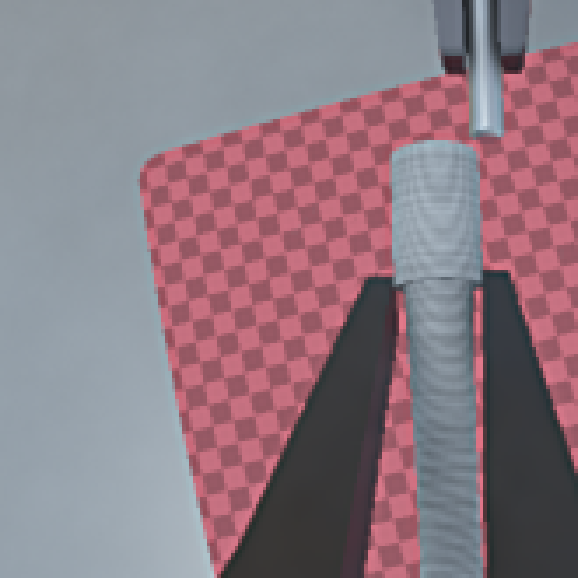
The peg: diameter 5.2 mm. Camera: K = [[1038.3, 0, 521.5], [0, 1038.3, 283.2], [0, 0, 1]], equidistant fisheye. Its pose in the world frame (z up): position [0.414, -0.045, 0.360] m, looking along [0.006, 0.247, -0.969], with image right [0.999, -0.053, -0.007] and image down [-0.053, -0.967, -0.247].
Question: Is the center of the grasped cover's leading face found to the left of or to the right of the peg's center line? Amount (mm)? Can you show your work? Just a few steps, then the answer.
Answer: Leading end at [434, 154], peg at [487, 139]
Gap along the axis ≈ 2.8 mm
Pushed straight on, it lands at [433, 136]
Its miss has a component of 53.8 px to the left
Scale that way ≈ 6.83 px/mm
Offset = 53.8 / 6.83 = 7.9 mm
Final answer: Left, 7.9 mm
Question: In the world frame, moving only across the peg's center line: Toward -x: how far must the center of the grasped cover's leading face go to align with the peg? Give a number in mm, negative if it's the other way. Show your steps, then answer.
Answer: Move to the right ≈ 7.9 mm, along [1.00, 0.00, -0.05]
Move further from the camera ≈ 2.3 mm, along [-0.05, 0.05, -1.00]
x: 7.9 × 1.0 + 2.3 × -0.05 = 7.8 mm
Final answer: -7.8
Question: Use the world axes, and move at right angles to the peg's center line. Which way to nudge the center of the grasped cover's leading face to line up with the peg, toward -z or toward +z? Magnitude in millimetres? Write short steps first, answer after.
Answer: Move to the right ≈ 7.9 mm, along [1.00, 0.00, -0.05]
Move further from the camera ≈ 2.3 mm, along [-0.05, 0.05, -1.00]
z: 7.9 × -0.05 + 2.3 × -1.0 = -2.7 mm
Final answer: -z, 2.7 mm
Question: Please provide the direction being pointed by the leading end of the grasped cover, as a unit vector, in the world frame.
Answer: [0.00, 1.00, 0.05]
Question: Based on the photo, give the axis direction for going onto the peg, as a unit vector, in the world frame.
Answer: [0.00, 1.00, 0.05]
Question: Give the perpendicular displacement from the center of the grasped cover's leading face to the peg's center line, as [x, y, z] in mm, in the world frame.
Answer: [7.8, 0.1, -2.6]
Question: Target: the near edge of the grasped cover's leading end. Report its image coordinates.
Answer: [432, 139]
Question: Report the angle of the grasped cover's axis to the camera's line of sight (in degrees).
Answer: 71°
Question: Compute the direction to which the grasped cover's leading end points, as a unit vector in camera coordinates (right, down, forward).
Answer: [-0.05, -0.98, 0.20]
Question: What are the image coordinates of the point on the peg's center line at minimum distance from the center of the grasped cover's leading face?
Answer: [488, 157]
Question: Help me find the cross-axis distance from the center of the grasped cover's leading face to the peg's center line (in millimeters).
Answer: 8.2 mm
